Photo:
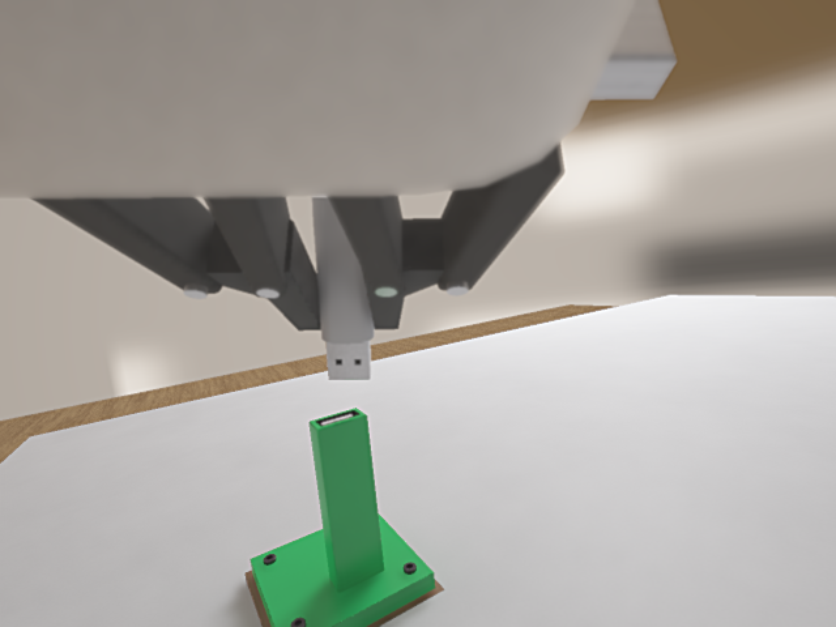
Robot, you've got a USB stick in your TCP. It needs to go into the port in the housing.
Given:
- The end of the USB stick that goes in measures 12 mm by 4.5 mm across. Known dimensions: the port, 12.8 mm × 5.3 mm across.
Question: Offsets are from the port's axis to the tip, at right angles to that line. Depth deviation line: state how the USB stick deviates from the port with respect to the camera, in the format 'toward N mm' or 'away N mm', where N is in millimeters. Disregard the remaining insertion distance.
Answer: toward 3 mm

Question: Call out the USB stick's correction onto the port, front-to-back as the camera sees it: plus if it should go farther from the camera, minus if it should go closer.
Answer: +3 mm

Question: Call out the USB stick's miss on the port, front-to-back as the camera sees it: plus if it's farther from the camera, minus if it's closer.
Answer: -3 mm

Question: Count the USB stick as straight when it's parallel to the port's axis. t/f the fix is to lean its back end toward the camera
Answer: false

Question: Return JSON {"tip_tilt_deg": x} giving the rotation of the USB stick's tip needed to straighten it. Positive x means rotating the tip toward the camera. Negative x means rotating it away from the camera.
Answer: {"tip_tilt_deg": 9}

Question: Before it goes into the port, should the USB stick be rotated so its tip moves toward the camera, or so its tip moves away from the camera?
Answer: It should be rotated so its tip moves toward the camera.

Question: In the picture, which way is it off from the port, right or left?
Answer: right

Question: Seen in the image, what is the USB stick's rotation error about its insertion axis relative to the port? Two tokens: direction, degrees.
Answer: clockwise 30

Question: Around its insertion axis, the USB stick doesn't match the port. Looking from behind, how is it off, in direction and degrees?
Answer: Clockwise by 30°

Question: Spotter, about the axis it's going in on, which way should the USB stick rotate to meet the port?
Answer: Counterclockwise

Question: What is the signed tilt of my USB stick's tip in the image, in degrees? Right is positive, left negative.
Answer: -3°

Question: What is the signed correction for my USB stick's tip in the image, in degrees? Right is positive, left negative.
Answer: 3°

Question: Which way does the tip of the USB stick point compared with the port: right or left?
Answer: Left
